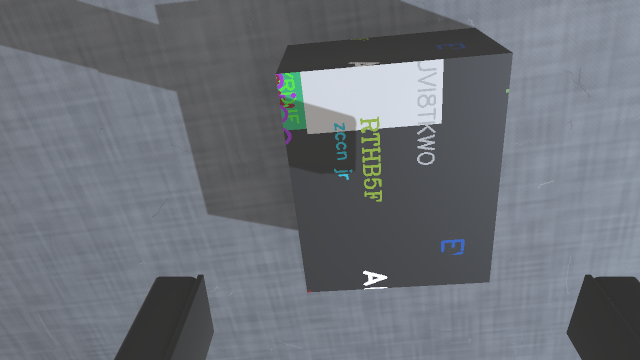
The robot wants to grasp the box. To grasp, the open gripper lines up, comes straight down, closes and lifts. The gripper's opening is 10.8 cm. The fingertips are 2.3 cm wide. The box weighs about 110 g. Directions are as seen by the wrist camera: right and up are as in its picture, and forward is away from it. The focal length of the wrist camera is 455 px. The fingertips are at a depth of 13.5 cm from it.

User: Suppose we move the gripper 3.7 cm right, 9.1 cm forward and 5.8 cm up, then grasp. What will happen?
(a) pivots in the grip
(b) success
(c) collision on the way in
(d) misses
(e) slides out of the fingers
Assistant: c

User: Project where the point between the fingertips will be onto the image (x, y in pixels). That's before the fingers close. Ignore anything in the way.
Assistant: (435, 137)

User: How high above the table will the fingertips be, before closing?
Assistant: 0.4 cm
